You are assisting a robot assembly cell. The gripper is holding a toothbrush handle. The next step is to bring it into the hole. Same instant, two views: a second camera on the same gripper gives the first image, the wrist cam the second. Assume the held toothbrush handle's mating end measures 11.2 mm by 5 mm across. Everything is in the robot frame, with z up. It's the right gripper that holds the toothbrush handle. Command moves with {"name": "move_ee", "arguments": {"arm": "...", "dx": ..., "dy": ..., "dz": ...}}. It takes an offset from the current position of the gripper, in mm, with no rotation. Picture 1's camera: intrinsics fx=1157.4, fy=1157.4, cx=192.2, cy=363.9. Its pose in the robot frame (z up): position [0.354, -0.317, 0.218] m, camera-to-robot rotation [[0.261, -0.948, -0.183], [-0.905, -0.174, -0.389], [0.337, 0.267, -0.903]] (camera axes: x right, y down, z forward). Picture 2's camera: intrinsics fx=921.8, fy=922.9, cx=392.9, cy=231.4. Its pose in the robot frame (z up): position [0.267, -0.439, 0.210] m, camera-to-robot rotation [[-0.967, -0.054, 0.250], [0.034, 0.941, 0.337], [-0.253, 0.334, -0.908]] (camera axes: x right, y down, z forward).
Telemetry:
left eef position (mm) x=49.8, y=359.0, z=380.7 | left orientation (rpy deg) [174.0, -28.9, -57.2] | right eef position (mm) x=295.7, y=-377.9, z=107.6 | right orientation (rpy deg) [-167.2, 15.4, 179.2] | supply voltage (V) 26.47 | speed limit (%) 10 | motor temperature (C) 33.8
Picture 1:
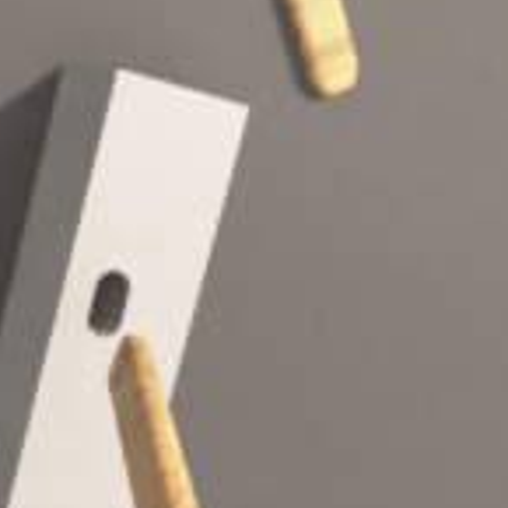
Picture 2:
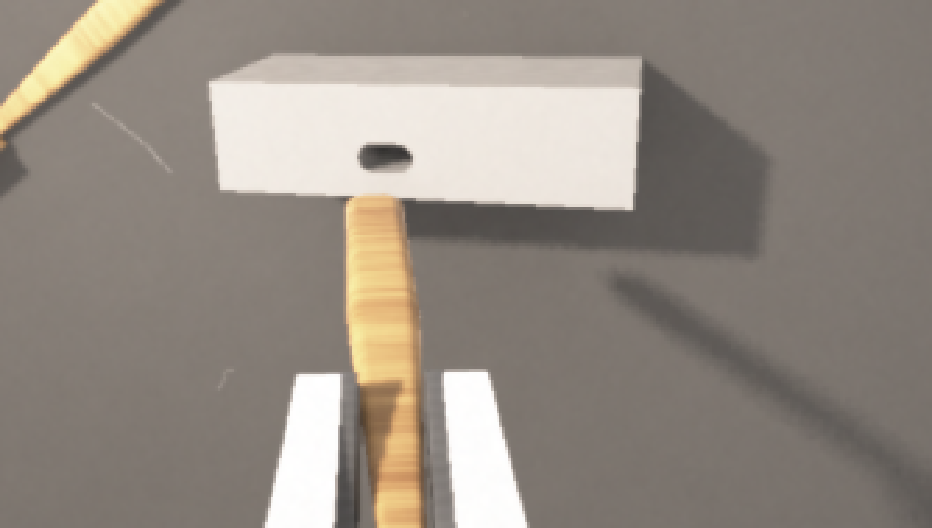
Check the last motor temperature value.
33.8 C
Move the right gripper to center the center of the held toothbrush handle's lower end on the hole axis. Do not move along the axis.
{"name": "move_ee", "arguments": {"arm": "right", "dx": 3.6, "dy": -2.6, "dz": 0.0}}
